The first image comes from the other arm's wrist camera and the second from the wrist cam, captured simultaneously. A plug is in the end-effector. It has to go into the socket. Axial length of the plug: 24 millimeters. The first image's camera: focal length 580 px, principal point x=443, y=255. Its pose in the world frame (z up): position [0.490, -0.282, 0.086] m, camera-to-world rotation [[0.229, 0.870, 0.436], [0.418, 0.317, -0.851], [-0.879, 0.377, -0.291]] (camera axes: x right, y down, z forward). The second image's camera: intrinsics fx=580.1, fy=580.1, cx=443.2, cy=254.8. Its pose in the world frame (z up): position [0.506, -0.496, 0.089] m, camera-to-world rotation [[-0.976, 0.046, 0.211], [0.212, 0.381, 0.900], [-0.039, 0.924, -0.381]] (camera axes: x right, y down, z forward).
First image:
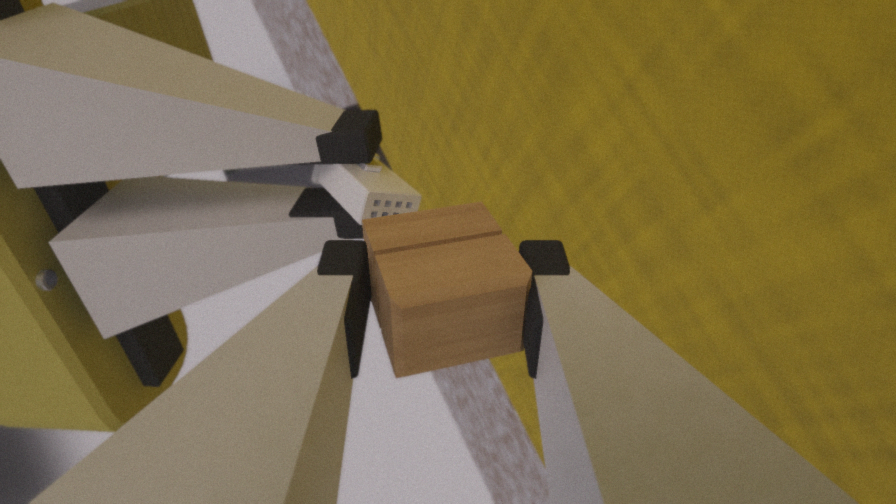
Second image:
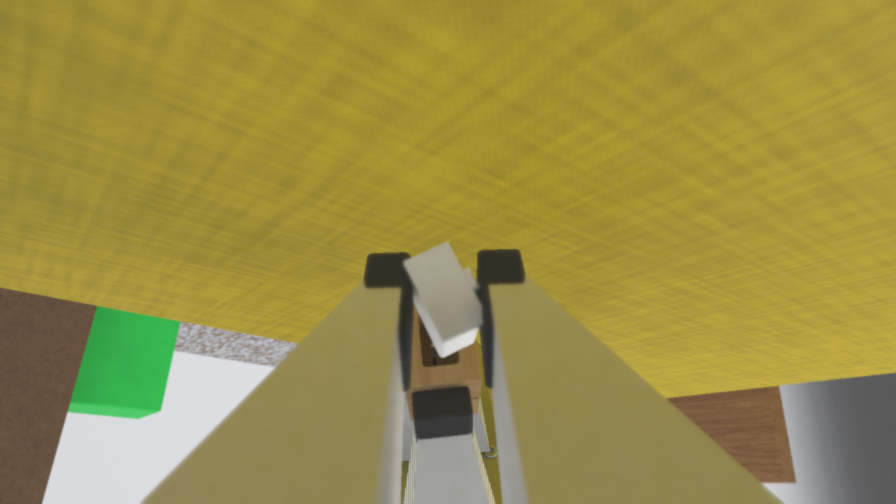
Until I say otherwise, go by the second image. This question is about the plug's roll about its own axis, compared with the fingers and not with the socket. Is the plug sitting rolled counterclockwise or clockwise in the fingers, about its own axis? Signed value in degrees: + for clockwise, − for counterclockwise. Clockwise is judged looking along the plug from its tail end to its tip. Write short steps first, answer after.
Across its tip, its midline runs from x=426, y=328 to x=460, y=312
Square in the fingers, that would run from x=424, y=321 to x=462, y=320
So it's rolled about 24° counterclockwise
So: -24
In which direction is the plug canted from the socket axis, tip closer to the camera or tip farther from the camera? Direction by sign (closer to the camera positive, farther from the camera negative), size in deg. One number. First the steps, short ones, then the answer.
If it were straight, the plug would be seen about 26° from end-on
It's seen about 12° from end-on
Its tail end leans 26 - 12 = 14° closer to the camera, so its tip points farther from the camera
So: -14
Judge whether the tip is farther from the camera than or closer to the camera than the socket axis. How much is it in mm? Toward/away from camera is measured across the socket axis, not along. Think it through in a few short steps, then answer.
The second image: tip at x=443, y=320, socket at x=438, y=336
The first image: tip at x=391, y=209, socket at x=423, y=247
Let g be the gap along the axis, d the offset away from the second image's camera, and s the offset to the right in the second image
s ≈ 1.2 mm
In the second image it looks 3.1 mm out along the axis: 0.42 g + 0.91 d - 0.01 s = 3.1
In the first image it looks 9.6 mm out along the axis: 0.59 g - 0.22 d + 0.77 s = 9.6
Solving: g = 13.6 mm, d = -2.9 mm
So: closer, 2.9 mm
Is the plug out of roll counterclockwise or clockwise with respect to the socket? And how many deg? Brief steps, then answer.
Across its tip, its midline runs from x=426, y=328 to x=460, y=312
Matched to the socket, that would run from x=424, y=322 to x=462, y=318
So it's rolled about 20° counterclockwise
So: counterclockwise, 20°
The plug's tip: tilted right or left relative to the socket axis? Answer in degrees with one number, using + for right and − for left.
-1
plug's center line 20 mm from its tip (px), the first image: x=350, y=172
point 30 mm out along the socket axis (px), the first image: x=388, y=176
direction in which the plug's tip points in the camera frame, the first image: [0.52, 0.48, -0.71]
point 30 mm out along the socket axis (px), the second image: x=435, y=264
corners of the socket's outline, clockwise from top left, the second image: x=417, y=311, x=452, y=307, x=460, y=363, x=422, y=367
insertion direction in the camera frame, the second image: [0.01, 0.54, 0.84]
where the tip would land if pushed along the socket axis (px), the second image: x=444, y=348
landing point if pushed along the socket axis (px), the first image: x=407, y=245
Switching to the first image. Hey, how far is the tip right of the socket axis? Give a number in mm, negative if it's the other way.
-2.4
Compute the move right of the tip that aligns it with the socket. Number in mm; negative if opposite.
2.4
